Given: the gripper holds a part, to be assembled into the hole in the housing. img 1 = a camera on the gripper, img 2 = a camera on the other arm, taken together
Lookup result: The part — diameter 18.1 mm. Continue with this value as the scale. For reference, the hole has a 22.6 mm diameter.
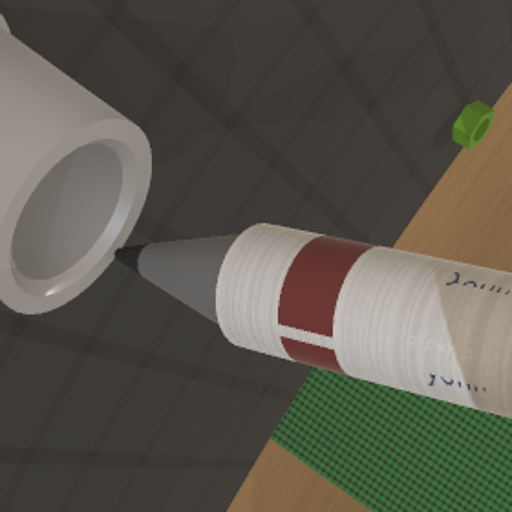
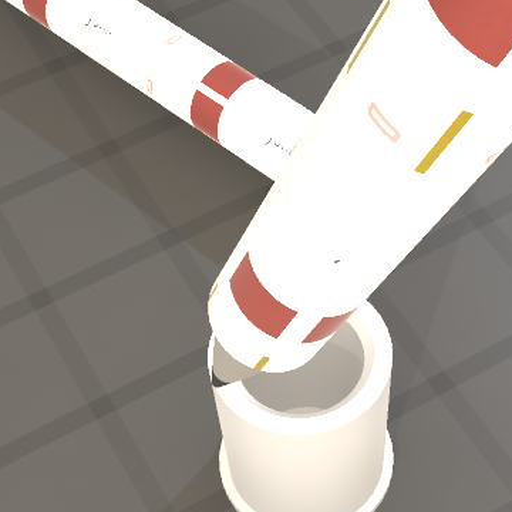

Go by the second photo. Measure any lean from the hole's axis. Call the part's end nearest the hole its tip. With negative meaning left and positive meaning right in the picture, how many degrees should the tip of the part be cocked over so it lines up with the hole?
19°
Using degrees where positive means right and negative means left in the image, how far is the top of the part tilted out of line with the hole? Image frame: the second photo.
19°
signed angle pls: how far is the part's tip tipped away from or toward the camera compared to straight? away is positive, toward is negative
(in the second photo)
+12°
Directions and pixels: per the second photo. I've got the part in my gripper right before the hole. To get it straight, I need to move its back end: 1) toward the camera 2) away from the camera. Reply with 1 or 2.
2
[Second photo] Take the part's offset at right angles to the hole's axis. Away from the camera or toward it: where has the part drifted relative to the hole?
Toward it
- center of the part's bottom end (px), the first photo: (118, 253)
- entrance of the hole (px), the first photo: (75, 218)
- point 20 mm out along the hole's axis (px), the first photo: (166, 289)
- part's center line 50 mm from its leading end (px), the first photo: (372, 312)
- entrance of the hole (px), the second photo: (300, 353)
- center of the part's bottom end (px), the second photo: (216, 382)
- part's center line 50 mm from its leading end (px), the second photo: (315, 251)
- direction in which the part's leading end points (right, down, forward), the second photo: [-0.34, 0.30, 0.89]
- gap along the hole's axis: 0.5 mm
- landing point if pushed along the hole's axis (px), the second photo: (217, 384)
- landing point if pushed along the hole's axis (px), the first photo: (116, 252)
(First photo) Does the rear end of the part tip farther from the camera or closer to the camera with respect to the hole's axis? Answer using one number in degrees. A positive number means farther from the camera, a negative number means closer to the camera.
-16
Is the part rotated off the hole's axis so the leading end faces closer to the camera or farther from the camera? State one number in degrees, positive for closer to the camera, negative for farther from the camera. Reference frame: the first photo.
-16
